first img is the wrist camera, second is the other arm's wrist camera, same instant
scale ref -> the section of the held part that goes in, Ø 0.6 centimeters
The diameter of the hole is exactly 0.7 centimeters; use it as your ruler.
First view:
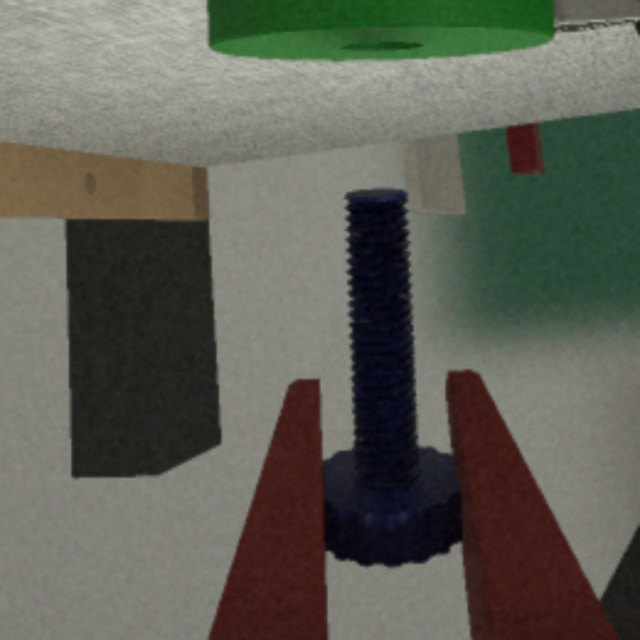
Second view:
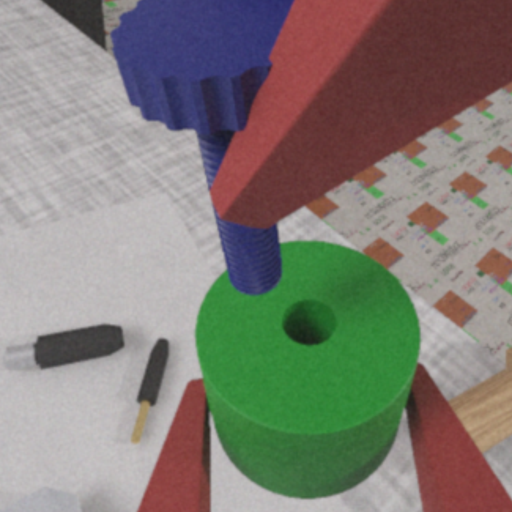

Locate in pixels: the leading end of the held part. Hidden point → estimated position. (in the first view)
(375, 192)
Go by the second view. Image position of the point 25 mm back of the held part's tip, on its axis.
(222, 78)
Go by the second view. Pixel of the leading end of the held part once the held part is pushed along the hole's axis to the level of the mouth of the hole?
(261, 337)
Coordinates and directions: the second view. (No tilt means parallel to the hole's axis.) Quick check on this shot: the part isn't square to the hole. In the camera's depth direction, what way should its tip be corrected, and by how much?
Toward the camera, 2.3°
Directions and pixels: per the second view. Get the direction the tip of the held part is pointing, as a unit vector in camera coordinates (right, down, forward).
[0.06, 0.69, 0.72]
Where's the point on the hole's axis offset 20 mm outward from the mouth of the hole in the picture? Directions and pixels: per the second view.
(311, 210)
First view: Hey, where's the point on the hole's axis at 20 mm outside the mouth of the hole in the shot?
(387, 288)
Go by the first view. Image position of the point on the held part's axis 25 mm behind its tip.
(387, 470)
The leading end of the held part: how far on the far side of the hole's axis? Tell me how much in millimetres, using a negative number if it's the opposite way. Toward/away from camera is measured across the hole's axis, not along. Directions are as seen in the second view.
-2.1
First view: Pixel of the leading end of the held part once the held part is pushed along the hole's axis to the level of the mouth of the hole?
(372, 53)
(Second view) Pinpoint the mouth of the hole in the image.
(309, 321)
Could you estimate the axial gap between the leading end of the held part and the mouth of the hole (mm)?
12.6 mm
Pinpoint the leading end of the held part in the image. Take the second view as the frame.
(256, 274)
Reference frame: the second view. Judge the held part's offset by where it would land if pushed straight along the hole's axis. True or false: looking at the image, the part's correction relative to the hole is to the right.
True
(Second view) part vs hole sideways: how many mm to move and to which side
6.0 mm, right
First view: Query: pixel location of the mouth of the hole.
(381, 46)
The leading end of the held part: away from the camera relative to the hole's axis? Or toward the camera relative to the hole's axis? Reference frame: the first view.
Away
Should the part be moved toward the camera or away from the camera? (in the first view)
toward the camera
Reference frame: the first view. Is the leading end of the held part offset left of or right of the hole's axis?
Left
